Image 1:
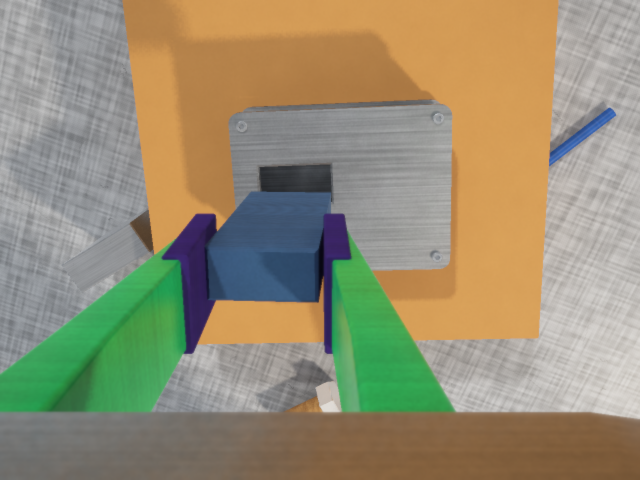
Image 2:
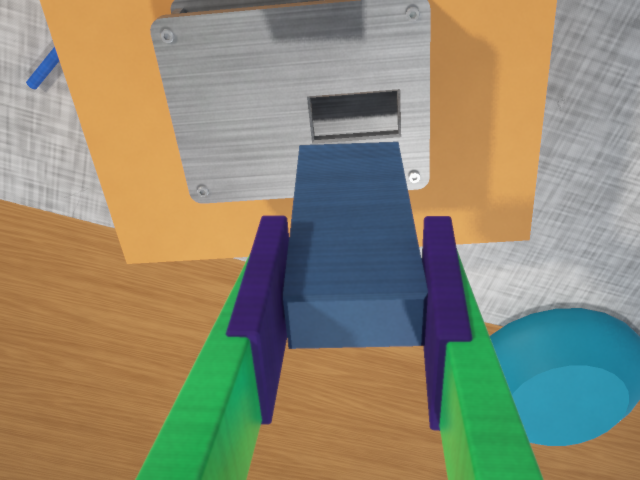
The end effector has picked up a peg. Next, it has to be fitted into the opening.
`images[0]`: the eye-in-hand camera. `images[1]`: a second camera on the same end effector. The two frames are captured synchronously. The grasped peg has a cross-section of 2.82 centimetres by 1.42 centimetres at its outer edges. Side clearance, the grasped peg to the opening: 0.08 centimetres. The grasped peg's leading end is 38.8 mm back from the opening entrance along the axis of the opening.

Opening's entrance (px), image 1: (295, 185)
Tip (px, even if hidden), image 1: (291, 211)
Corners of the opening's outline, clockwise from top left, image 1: (257, 167), (330, 164), (331, 202), (260, 204)
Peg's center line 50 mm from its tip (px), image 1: (272, 252)
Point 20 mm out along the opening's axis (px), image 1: (290, 195)
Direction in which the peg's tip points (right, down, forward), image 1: [0.06, -0.27, 0.96]
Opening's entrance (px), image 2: (354, 117)
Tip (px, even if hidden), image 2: (349, 164)
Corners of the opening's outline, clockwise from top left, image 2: (309, 98), (397, 91), (398, 135), (314, 141)
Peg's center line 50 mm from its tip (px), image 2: (353, 266)
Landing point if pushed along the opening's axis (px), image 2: (348, 112)
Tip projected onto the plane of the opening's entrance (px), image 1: (300, 189)
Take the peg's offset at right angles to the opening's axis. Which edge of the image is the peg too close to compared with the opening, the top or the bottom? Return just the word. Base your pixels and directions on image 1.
bottom
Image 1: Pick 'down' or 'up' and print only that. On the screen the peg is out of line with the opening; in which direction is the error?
down
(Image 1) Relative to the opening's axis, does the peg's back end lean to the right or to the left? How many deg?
Left, 1 deg
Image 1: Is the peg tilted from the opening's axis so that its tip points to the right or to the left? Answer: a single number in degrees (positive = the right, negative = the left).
+1
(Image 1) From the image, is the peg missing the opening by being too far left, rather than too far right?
No
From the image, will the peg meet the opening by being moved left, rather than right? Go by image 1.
Yes
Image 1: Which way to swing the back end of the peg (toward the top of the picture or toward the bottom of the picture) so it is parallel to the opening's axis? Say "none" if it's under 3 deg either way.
none
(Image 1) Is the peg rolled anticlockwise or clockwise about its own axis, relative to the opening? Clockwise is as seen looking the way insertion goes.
Clockwise
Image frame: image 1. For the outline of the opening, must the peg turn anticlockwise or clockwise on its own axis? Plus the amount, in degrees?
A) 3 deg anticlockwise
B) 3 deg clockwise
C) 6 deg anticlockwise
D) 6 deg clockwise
A
